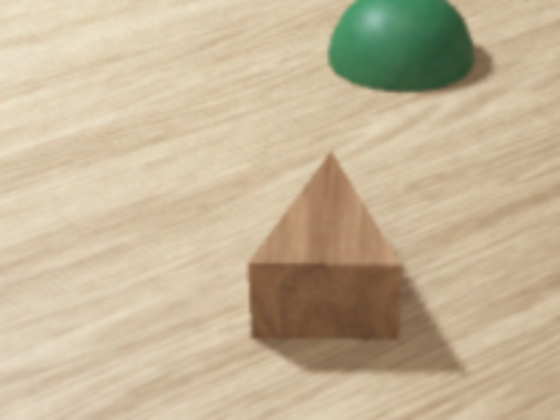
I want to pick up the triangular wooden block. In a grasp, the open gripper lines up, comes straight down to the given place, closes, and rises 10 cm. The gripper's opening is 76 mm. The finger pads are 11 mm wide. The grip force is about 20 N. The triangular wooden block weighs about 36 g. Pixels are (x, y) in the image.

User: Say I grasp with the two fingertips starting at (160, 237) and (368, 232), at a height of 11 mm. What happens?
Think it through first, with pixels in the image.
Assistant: Way in: clear.
The fingers overlap it by 20 mm from their tips.
Width at the pads: 18 mm
Once gripped, the pads press on it about 20° from head-on.
Weight: about 36 g
Center of mass: (327, 260), 24 mm horizontally from the middle of where it's gripped
The pads can hold that.
Answer: It's held firmly, and lifts cleanly.
